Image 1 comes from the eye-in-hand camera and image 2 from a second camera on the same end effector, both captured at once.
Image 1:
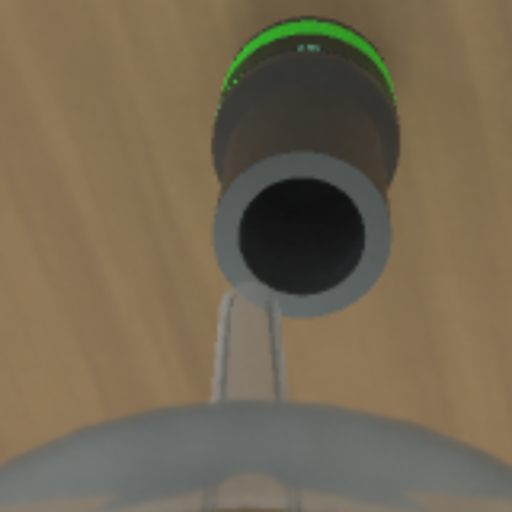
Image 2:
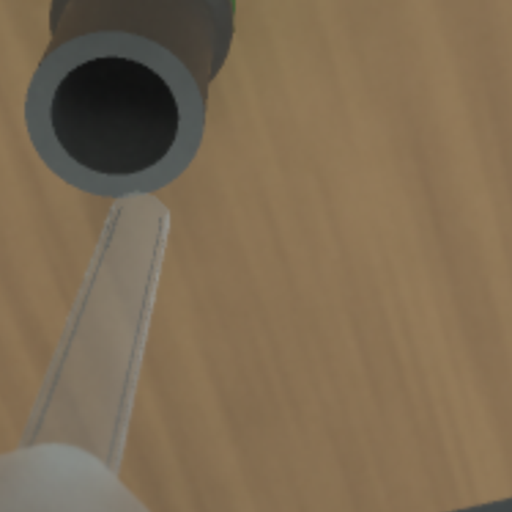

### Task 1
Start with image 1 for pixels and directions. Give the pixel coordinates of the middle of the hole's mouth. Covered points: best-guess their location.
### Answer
(301, 237)
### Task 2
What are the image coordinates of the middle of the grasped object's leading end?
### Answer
(249, 309)
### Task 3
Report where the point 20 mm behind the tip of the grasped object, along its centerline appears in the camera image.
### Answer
(250, 388)
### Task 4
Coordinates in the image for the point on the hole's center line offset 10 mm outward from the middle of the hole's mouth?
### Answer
(300, 267)
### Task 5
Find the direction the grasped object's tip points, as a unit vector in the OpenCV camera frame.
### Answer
[0.05, -0.41, 0.91]
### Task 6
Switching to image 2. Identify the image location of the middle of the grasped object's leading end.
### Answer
(139, 218)
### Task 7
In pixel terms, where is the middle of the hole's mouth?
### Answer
(114, 117)
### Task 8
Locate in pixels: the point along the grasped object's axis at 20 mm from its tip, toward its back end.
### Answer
(109, 321)
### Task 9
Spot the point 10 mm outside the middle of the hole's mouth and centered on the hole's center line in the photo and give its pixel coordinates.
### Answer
(105, 149)
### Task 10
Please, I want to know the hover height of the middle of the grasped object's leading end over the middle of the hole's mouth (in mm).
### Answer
26
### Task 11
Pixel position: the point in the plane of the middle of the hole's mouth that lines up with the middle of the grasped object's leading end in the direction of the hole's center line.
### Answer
(158, 126)
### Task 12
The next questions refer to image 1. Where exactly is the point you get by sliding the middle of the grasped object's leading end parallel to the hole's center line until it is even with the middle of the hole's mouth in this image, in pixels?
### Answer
(259, 227)
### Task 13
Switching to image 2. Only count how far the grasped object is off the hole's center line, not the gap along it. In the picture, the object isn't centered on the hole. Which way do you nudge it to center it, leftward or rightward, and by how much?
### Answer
Leftward, 6 mm
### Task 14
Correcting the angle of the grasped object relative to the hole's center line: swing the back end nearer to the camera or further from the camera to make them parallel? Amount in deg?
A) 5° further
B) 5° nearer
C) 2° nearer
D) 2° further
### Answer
C
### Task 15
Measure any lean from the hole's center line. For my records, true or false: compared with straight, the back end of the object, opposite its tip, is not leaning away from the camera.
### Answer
False
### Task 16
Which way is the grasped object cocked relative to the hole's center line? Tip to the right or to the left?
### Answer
Right
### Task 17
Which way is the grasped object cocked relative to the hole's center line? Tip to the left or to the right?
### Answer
Right
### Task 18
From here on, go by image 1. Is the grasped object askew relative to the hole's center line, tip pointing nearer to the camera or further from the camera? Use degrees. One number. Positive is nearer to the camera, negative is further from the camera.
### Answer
-1
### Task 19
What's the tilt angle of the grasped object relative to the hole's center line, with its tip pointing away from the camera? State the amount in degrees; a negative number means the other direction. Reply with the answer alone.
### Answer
1
